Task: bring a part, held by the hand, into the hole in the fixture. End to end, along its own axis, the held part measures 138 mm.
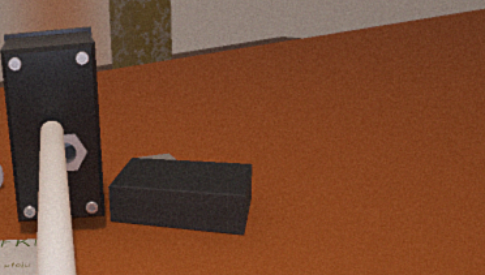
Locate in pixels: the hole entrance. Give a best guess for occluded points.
(65, 153)
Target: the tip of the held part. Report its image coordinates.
(51, 131)
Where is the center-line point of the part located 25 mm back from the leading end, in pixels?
(52, 153)
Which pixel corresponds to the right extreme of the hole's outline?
(76, 152)
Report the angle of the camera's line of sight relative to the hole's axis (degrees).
18
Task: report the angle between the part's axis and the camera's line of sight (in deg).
18
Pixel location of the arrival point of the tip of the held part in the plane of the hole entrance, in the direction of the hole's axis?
(51, 128)
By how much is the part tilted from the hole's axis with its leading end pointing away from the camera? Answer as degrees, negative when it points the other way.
-2
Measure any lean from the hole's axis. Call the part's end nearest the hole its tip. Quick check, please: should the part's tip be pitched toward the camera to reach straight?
No
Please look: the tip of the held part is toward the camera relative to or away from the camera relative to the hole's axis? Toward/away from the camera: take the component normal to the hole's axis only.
Toward
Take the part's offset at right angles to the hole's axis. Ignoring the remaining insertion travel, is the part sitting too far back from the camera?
No.
